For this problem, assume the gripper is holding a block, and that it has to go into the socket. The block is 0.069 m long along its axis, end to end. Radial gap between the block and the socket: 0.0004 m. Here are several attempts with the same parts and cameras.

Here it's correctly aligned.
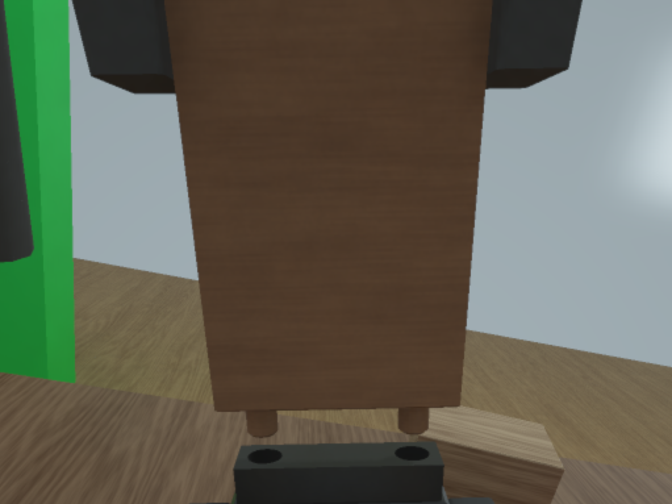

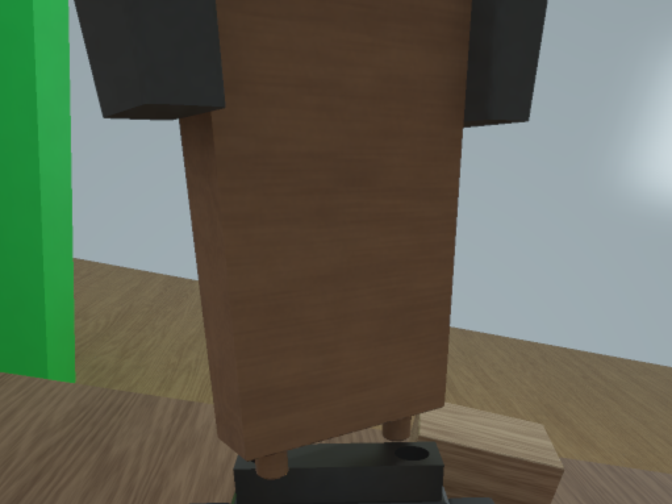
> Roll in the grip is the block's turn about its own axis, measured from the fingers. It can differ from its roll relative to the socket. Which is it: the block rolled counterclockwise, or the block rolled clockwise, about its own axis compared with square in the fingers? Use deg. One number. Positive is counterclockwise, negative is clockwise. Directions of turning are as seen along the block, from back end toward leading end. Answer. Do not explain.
0

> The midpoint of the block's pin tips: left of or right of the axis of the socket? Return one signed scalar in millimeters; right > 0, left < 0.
-0.1

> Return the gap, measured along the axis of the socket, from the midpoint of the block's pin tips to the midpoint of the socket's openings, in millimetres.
0.1 mm

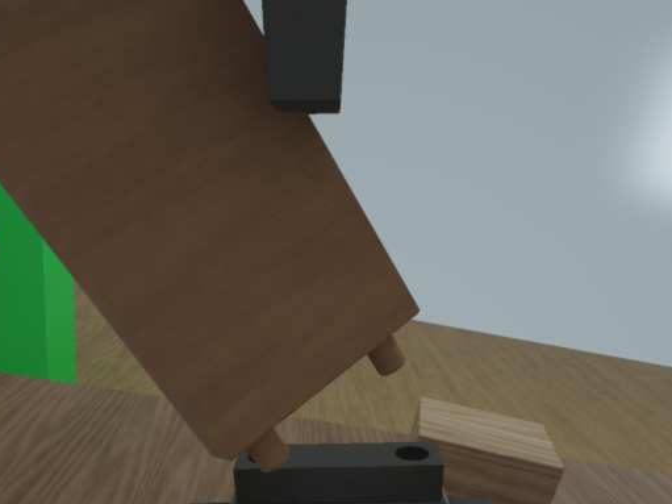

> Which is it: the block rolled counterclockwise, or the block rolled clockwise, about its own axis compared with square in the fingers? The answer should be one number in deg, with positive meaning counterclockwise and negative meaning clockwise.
29

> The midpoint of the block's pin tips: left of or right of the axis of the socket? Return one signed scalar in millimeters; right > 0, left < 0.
0.1

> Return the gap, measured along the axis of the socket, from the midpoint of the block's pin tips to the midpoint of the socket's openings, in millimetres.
9.4 mm

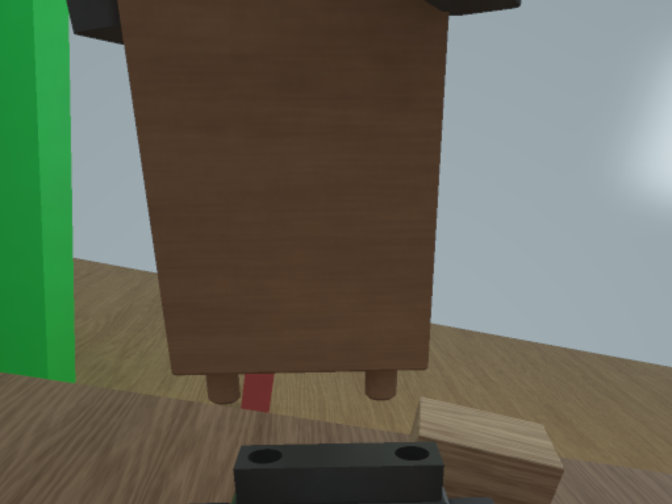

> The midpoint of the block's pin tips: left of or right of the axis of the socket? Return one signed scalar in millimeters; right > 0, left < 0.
-5.9

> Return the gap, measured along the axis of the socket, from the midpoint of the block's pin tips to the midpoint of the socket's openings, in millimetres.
11.2 mm

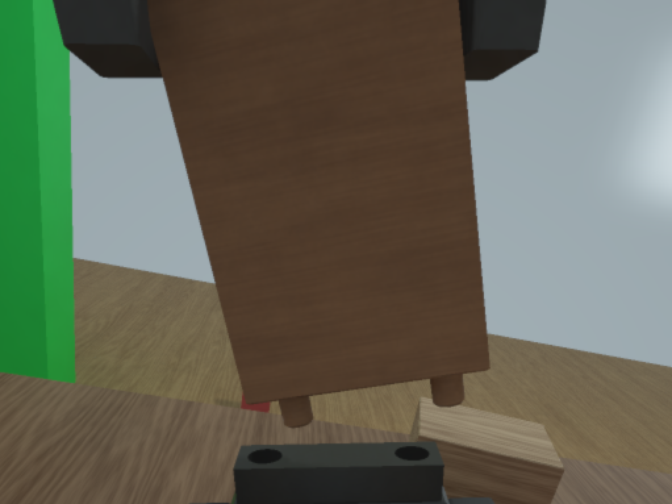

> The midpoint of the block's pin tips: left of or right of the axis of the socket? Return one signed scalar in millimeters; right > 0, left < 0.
6.1

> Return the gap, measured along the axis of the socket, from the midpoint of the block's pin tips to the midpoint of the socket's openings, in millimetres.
7.8 mm

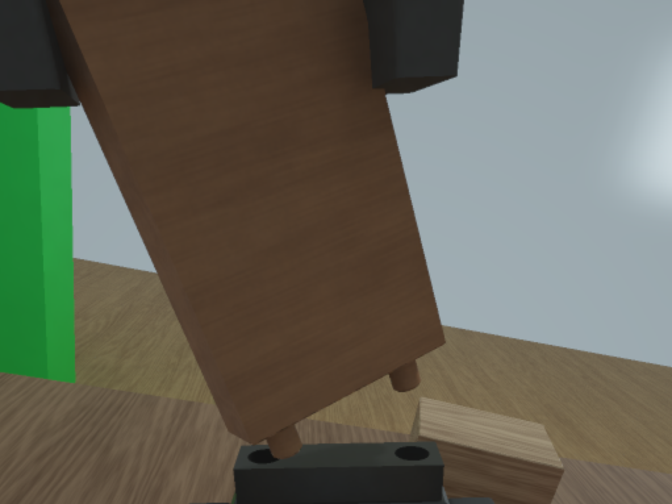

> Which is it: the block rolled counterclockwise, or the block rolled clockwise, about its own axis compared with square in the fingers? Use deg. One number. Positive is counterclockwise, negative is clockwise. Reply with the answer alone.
17

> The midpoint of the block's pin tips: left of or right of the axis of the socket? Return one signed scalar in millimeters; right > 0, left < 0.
2.3

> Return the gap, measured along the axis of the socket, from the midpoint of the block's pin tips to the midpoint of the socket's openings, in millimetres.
6.0 mm

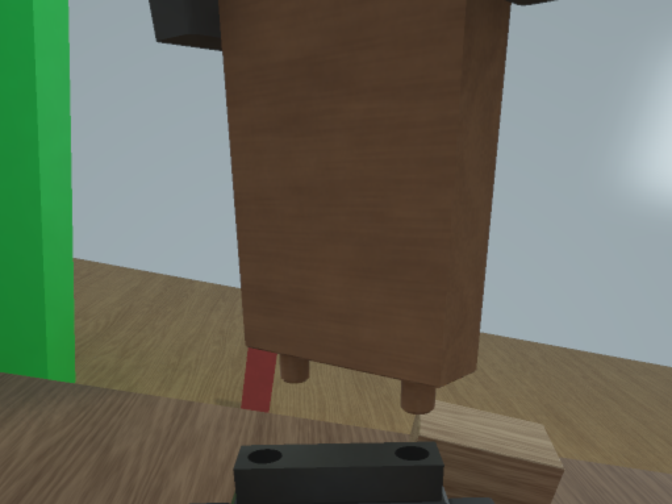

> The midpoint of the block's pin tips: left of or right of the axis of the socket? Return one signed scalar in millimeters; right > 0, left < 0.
2.5

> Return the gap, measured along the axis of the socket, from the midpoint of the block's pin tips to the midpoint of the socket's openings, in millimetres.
11.6 mm

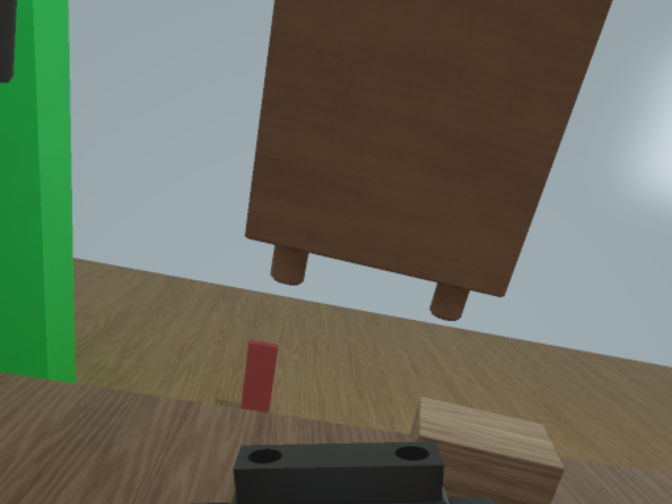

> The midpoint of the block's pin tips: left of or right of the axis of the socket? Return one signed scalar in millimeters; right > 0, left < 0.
5.1

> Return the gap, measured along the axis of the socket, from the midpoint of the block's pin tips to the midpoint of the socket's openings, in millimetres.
27.1 mm
